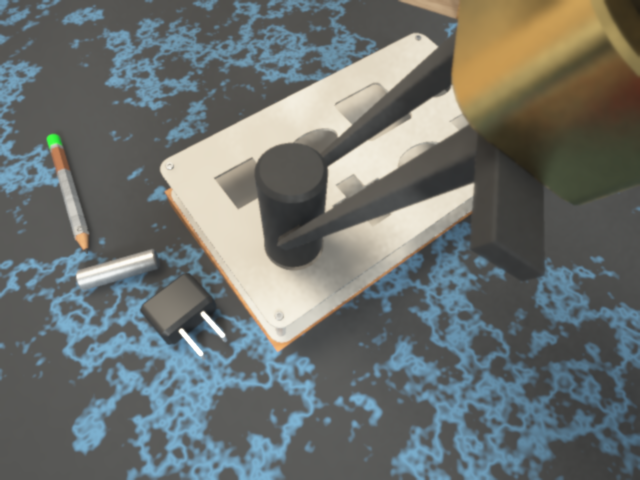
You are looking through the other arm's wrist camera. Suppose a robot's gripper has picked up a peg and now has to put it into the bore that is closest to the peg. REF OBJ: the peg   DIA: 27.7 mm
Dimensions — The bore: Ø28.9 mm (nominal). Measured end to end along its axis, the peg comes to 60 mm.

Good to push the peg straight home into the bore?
Yes. It's lined up and straight, so guide it straight in.
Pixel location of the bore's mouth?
(293, 243)
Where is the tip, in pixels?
(293, 242)
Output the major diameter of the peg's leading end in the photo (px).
49
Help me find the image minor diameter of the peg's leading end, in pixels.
43
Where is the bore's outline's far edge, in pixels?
(293, 217)
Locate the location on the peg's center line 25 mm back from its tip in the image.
(292, 216)
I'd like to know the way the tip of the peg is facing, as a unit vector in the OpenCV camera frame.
[-0.05, 0.47, 0.88]
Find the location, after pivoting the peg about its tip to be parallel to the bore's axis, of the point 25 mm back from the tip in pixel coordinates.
(293, 216)
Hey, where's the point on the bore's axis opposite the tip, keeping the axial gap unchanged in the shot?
(293, 243)
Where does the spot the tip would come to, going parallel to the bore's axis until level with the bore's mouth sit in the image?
(293, 243)
